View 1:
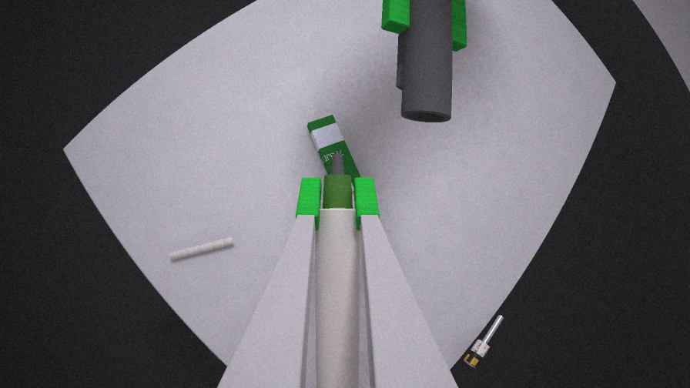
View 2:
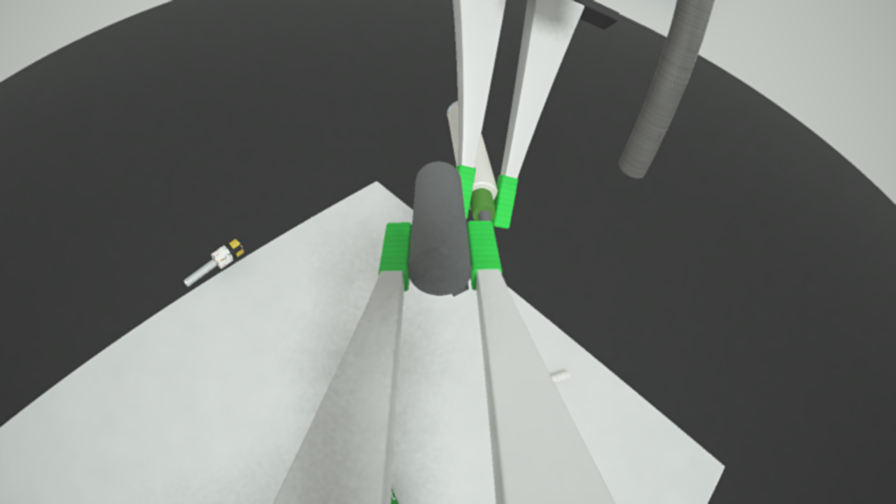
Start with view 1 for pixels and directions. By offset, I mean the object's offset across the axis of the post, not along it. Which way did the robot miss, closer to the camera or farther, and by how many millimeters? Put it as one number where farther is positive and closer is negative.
-17.6 mm
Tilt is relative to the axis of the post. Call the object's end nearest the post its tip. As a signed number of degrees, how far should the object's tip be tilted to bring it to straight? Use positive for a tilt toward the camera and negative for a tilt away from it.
+5.7°
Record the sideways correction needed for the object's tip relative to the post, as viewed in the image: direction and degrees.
Right, 5.7°
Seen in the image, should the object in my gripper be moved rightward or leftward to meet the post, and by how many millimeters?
Leftward, 30.1 mm
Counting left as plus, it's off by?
-30.1 mm
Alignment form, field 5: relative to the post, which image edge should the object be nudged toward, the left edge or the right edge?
Left edge
